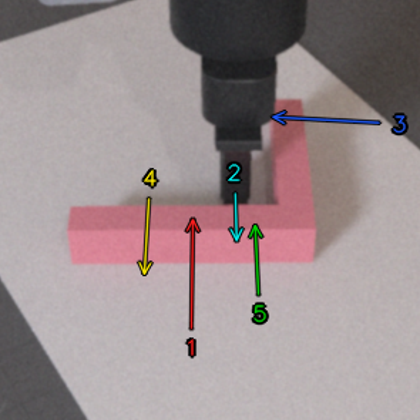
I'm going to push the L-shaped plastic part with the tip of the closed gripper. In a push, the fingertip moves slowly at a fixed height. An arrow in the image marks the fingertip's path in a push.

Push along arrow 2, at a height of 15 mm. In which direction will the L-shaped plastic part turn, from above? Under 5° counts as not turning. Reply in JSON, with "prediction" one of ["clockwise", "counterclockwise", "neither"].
{"prediction": "neither"}
